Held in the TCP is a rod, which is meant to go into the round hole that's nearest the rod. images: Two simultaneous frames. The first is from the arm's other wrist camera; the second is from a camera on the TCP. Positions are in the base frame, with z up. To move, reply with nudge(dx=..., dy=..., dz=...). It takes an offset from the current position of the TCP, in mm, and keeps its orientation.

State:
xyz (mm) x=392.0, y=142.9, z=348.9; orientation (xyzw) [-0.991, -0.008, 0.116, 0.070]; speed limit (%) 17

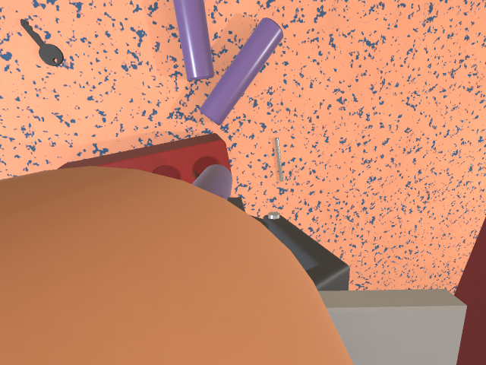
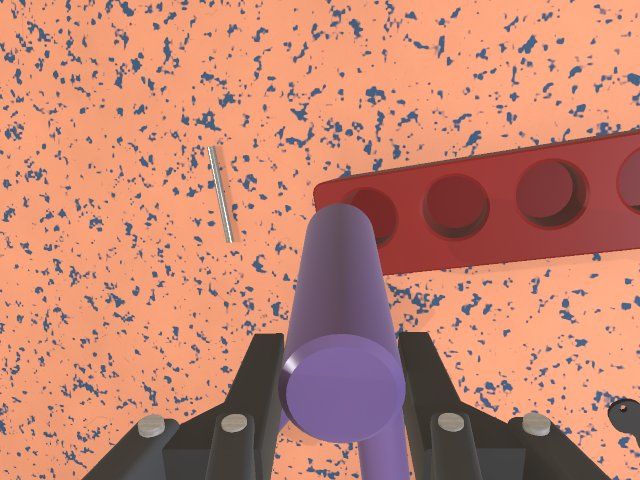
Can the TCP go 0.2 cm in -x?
nudge(dx=-2.0, dy=0.0, dz=0.0)
